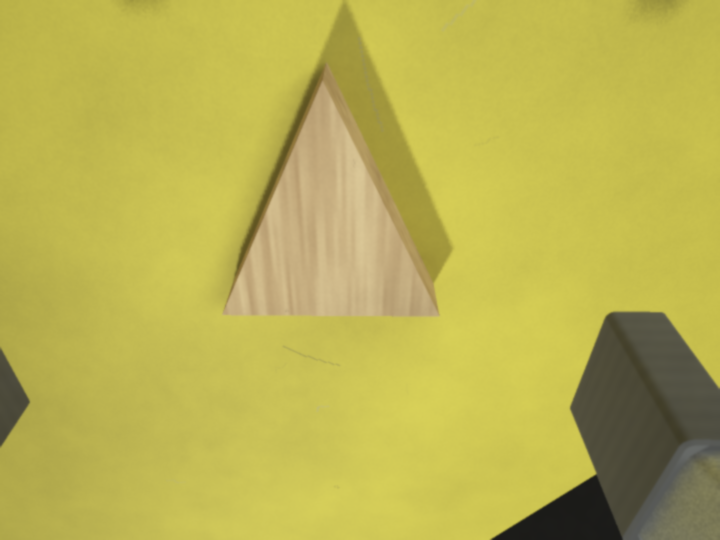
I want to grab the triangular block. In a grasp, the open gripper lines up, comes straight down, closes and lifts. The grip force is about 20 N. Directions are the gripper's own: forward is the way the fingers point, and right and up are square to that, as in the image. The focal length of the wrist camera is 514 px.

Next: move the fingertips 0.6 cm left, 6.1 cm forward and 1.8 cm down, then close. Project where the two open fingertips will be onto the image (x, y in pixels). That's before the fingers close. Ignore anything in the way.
[129, 248] and [475, 253]

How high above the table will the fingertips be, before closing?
0.4 cm

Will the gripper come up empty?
No
